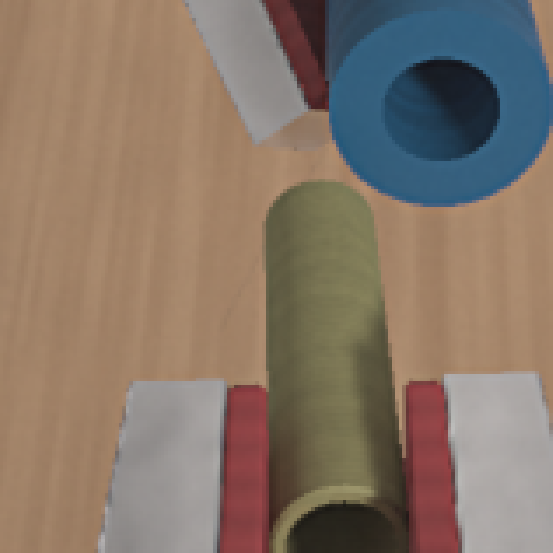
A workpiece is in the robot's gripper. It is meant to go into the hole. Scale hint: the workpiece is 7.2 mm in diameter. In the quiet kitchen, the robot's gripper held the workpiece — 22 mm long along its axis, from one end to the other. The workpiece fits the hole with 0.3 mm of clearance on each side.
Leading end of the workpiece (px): (319, 226)
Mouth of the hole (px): (441, 109)
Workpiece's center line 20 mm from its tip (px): (338, 506)
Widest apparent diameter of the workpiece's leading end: 110 px
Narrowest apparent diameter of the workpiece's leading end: 93 px
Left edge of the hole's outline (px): (382, 113)
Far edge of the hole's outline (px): (444, 160)
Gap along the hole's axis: 2.8 mm
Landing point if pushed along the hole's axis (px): (319, 196)
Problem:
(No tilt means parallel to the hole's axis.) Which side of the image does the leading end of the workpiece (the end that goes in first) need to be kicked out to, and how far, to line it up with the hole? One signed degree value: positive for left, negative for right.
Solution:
-2°
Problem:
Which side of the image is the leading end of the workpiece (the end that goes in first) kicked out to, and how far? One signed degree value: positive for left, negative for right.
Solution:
2°
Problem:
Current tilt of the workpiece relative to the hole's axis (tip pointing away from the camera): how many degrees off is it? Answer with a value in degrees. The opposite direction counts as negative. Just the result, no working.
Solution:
-1
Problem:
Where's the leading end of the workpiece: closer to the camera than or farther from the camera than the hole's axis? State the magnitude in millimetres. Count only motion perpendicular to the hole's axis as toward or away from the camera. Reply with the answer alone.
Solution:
Farther, 6.0 mm
